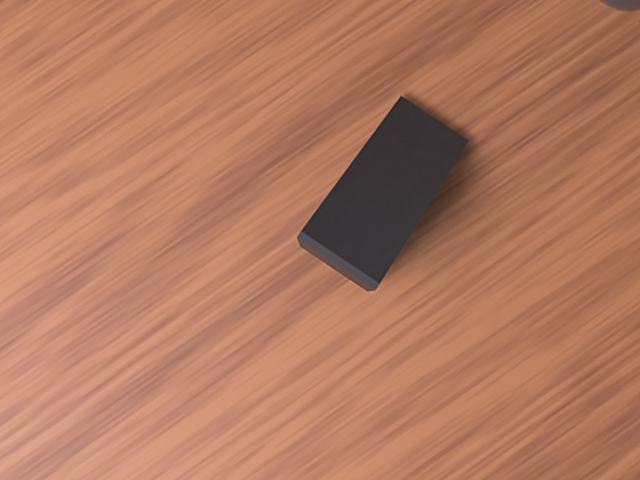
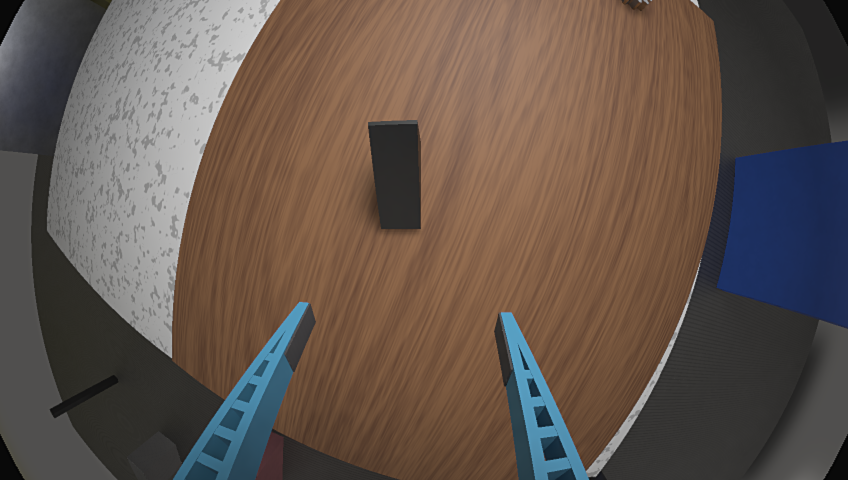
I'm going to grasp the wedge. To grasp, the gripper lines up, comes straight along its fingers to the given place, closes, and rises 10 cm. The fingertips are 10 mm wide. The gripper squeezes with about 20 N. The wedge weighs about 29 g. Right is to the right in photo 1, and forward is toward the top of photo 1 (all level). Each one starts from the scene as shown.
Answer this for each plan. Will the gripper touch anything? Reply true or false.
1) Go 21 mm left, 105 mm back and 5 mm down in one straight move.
false
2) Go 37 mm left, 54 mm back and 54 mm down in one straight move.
false
